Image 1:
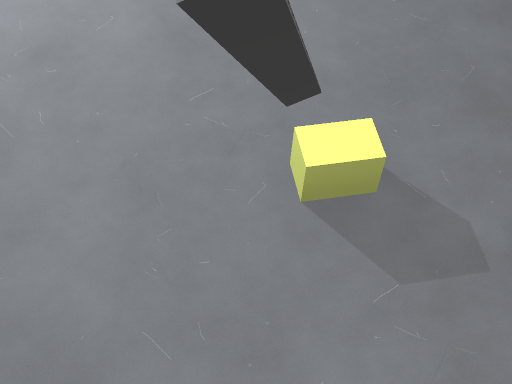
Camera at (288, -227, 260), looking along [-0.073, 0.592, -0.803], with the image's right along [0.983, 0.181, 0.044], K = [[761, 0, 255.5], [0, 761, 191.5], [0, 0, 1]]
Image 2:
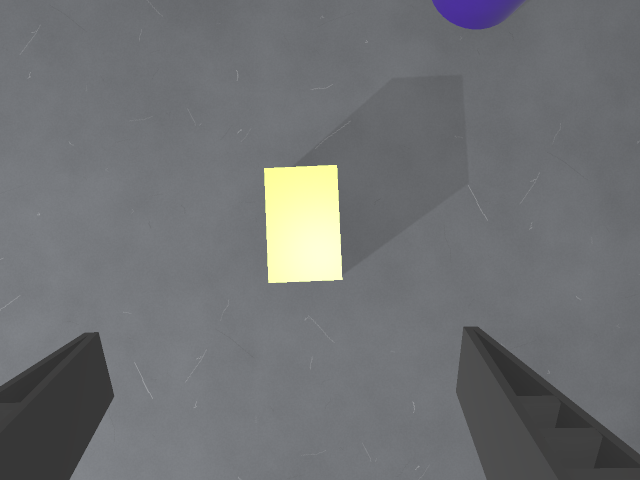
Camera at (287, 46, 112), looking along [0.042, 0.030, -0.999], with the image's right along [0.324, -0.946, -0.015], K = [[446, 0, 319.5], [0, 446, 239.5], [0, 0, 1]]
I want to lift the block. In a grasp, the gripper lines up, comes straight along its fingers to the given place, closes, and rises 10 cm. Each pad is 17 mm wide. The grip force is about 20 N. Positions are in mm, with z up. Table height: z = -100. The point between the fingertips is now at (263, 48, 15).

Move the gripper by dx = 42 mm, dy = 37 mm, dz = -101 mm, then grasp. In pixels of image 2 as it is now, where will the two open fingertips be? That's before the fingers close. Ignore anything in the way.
(173, 197) and (342, 194)

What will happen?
It's held firmly, and lifts cleanly.
